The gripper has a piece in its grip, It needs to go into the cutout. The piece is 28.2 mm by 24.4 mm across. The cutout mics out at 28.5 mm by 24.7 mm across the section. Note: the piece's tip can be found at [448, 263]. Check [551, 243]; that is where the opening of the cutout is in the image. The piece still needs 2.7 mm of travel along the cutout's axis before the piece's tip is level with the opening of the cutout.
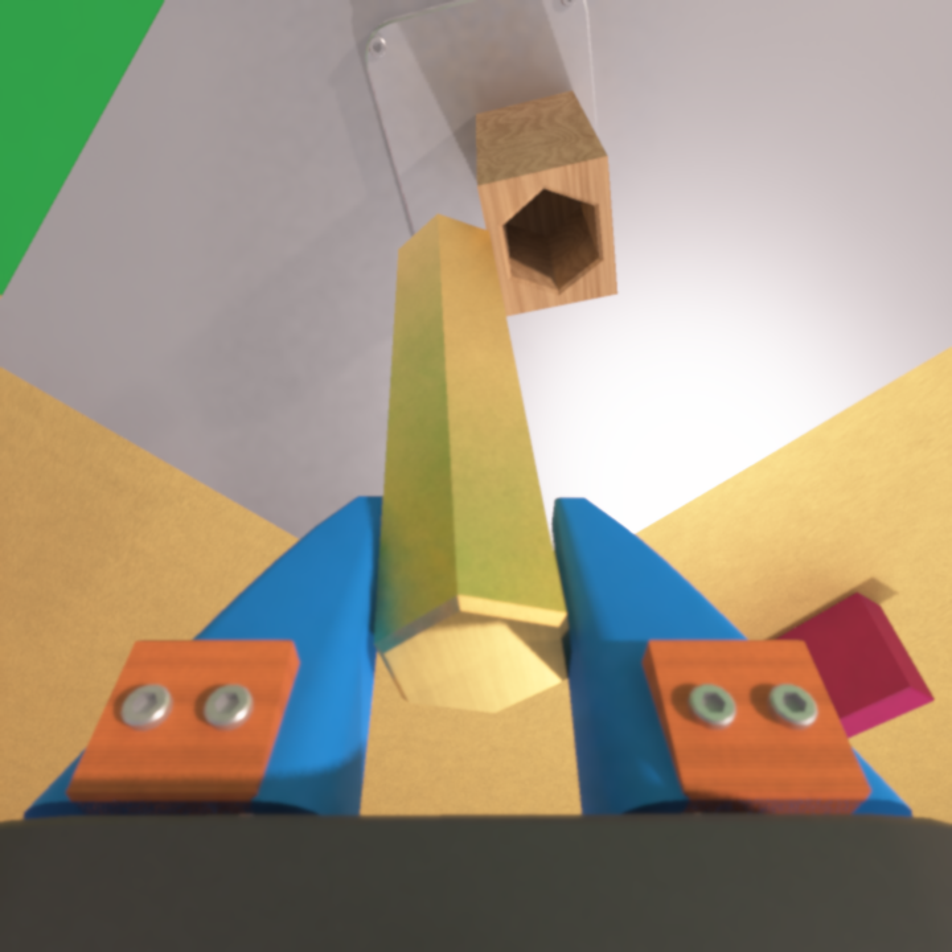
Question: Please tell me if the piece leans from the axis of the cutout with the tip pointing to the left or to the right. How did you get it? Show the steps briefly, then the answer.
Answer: Tip at [448, 263]
50 mm back along its center line: [456, 362]
If it were straight, that would be at [442, 361]
The difference has a component of 13.3 px to the right
At about 4.65 px/mm, that's 13.3 / 4.65 = 2.9 mm
Its tail end leans asin(2.9 / 50) = 3° that way, so its tip points to the left
So: left
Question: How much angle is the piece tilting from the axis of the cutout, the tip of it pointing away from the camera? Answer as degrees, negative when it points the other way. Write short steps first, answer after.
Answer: If it were straight, the piece would be seen about 23° from end-on
It's seen about 24° from end-on
Its tail end leans 24 - 23 = 1° further from the camera, so its tip points nearer to the camera
So: -1
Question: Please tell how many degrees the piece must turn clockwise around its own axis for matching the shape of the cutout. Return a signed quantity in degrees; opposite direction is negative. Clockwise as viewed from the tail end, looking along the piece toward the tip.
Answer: -2
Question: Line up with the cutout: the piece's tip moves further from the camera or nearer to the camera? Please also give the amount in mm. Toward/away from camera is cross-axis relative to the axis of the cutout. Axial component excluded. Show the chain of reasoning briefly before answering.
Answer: Tip at [448, 263], cutout at [551, 243]
Gap along the axis ≈ 2.7 mm
Pushed straight in, it lands at [449, 259]
Its miss has a component of 5.4 px further from the camera
Scale that way ≈ 3.6 px/mm
Offset = 5.4 / 3.6 = 1.5 mm
So: 1.5 mm nearer
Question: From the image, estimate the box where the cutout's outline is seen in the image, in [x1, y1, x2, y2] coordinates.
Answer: [503, 191, 599, 290]
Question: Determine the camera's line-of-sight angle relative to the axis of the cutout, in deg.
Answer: 23
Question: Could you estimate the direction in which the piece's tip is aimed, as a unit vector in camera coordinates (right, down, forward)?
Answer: [-0.07, -0.68, 0.73]
